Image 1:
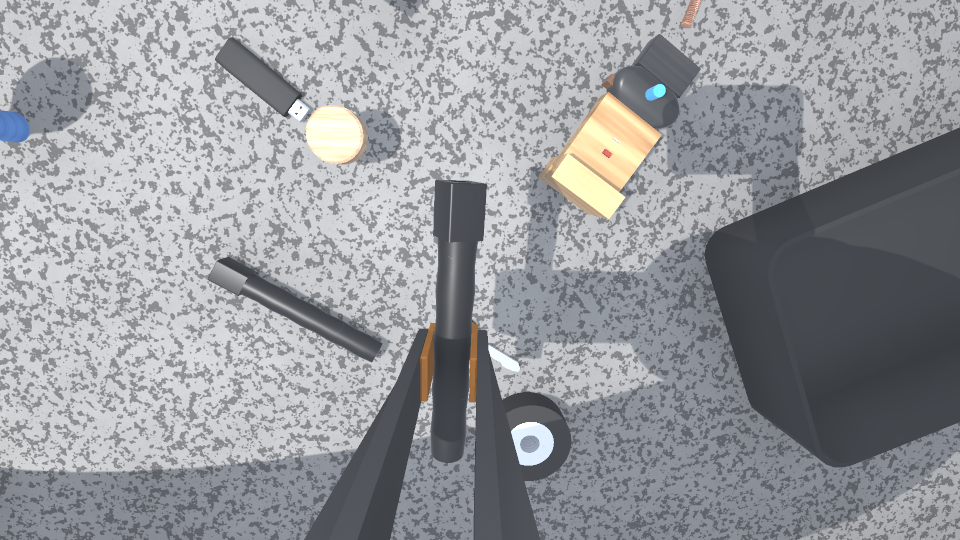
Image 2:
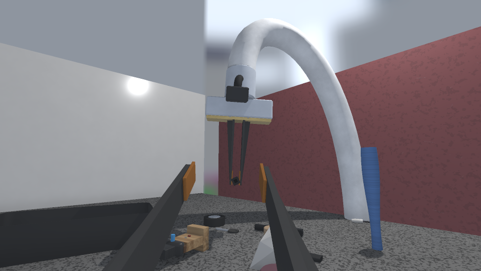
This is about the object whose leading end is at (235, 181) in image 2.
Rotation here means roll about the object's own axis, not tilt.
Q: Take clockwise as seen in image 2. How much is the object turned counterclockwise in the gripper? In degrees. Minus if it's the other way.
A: 30
